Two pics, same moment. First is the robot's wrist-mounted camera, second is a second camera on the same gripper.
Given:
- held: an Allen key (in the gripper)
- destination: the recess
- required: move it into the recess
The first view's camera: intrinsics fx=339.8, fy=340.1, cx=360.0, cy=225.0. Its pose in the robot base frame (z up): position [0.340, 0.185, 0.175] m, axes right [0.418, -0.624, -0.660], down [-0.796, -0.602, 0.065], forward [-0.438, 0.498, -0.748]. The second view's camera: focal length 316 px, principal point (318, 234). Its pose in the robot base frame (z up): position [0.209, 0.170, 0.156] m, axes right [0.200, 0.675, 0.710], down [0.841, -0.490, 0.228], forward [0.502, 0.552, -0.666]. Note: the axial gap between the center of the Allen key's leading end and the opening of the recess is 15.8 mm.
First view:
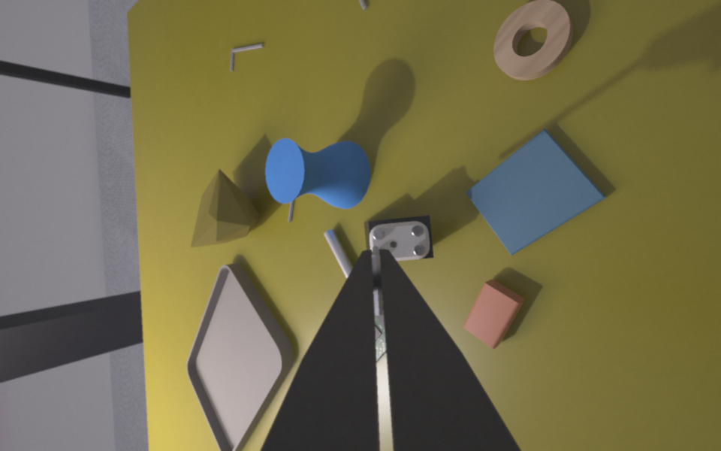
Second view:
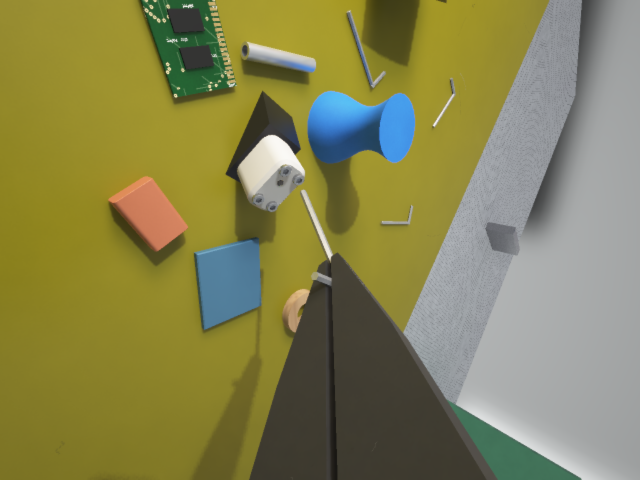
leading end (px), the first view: (375, 248)
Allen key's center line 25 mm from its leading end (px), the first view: (375, 252)
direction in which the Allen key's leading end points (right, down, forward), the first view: [0.04, 0.00, 1.00]
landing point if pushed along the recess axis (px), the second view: (290, 172)
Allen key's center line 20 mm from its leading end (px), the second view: (316, 224)

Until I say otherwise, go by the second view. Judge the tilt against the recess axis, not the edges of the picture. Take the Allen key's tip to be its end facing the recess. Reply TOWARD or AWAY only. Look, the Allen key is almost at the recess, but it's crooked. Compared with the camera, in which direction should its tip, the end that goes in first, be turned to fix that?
AWAY

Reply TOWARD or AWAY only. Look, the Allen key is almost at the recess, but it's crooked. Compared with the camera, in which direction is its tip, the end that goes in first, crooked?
TOWARD
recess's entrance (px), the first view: (393, 244)

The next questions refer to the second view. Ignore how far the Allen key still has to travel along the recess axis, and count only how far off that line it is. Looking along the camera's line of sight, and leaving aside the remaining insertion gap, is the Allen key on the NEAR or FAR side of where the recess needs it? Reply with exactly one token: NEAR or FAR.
NEAR
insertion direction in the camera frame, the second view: [-0.39, -0.69, 0.61]
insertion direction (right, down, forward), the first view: [0.15, -0.02, 0.99]
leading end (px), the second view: (302, 191)

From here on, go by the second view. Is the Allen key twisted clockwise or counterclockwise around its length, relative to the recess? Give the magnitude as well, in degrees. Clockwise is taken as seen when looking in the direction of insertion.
Hard to tell from this view: probably between 19° clockwise and 21° counterclockwise. I'd look again from closer, or from another side.
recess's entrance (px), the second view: (280, 183)

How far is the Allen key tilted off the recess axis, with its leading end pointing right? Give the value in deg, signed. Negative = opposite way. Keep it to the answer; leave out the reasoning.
+6

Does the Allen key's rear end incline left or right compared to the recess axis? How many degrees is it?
6° left
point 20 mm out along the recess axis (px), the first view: (391, 247)
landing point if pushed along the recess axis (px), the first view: (378, 246)
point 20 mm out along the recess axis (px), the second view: (294, 209)
